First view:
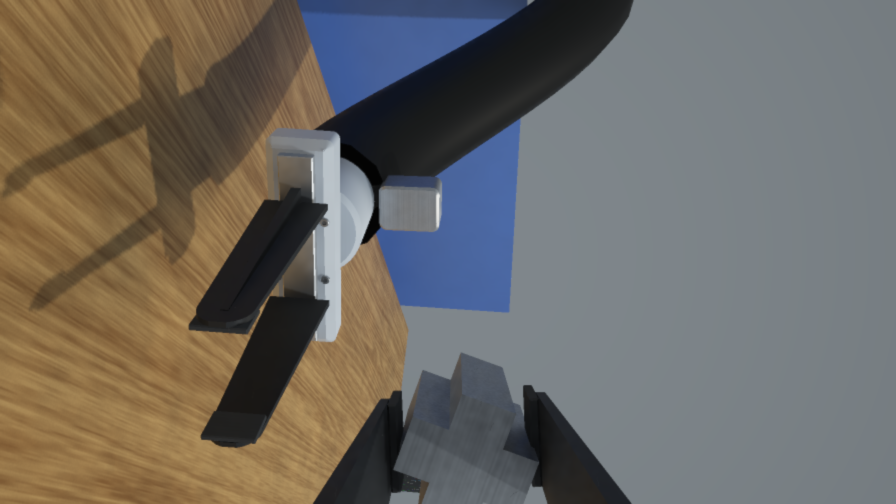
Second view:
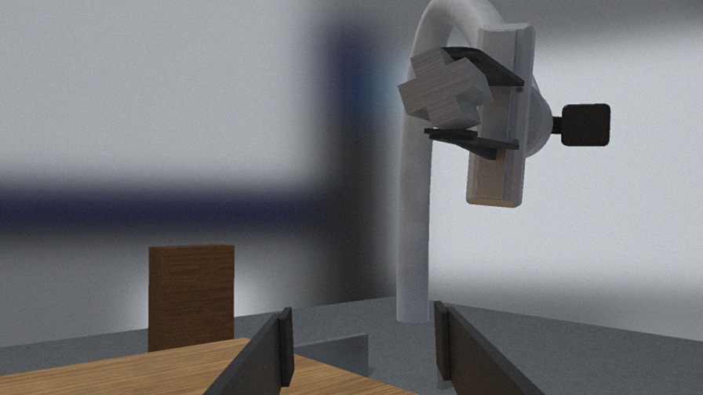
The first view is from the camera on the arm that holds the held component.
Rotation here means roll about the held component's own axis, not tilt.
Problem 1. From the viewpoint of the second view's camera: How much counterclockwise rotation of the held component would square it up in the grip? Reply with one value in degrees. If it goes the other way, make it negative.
-23
